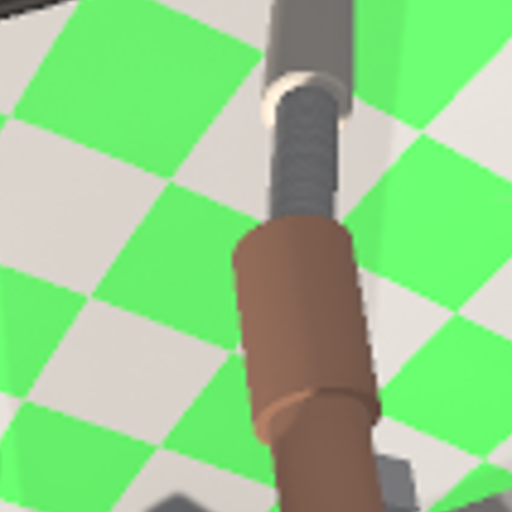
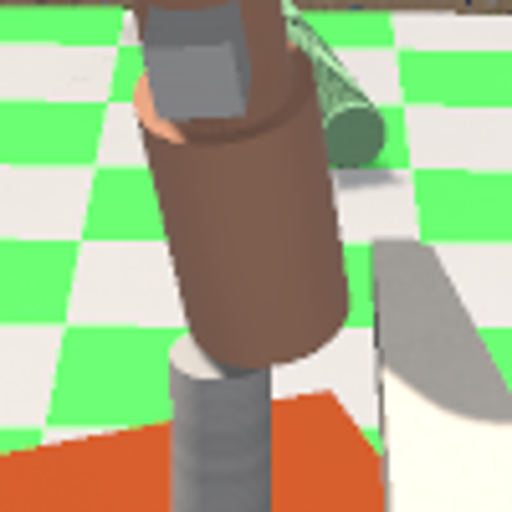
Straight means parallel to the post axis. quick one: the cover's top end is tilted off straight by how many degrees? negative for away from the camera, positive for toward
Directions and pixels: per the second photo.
+14°
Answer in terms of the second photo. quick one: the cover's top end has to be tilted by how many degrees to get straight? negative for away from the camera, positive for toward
-14°
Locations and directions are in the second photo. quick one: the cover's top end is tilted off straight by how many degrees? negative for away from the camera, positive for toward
+14°
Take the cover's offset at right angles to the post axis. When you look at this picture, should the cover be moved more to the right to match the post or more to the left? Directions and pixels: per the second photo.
left
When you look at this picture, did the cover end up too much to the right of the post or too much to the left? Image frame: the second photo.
right
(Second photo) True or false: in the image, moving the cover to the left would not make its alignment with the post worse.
True
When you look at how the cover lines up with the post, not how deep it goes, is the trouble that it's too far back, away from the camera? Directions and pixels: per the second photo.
Yes
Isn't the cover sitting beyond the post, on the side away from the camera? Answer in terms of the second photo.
Yes
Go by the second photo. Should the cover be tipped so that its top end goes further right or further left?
right
